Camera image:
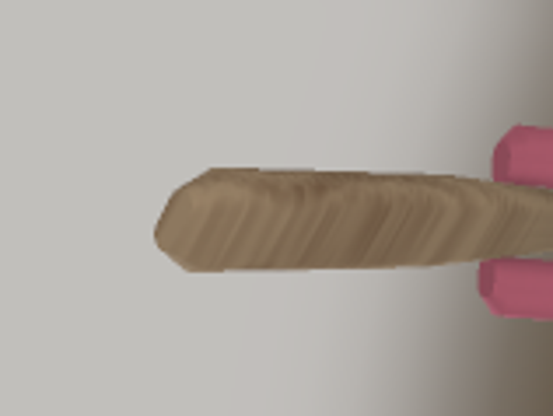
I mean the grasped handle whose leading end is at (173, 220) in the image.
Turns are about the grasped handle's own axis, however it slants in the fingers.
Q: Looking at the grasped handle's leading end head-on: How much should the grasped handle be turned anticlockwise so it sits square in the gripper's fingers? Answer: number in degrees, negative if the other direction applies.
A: 30
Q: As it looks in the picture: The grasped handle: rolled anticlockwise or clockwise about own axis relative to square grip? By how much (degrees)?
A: 30° clockwise
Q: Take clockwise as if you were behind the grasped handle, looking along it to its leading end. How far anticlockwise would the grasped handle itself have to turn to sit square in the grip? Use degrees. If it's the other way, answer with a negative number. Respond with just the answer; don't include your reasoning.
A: -30
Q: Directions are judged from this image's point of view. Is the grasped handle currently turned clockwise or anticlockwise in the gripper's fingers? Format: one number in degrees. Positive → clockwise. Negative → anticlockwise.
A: 30
